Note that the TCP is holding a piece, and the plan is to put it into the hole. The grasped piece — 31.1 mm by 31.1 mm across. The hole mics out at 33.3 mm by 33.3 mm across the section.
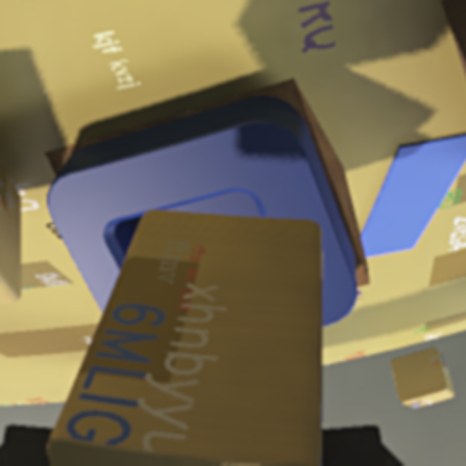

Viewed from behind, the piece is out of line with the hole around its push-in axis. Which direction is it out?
Clockwise
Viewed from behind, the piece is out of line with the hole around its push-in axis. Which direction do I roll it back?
Counterclockwise
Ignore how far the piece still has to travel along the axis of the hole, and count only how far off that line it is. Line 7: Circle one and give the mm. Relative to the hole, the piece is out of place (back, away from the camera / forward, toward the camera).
Forward, toward the camera, 18.6 mm
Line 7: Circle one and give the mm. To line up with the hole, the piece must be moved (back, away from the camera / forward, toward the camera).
Back, away from the camera, 18.6 mm
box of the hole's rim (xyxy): [106, 191, 297, 337]
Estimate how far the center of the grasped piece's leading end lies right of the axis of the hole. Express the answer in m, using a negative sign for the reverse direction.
0.0056
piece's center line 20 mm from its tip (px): x=215, y=358
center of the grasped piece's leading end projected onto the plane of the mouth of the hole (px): x=241, y=207
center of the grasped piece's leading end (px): x=229, y=285
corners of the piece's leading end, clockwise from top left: x=141, y=206, x=323, y=218, x=309, y=353, x=145, y=340
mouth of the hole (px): x=203, y=270
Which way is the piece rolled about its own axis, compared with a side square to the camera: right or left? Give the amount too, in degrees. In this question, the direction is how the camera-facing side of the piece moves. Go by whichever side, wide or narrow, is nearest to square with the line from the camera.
6° left
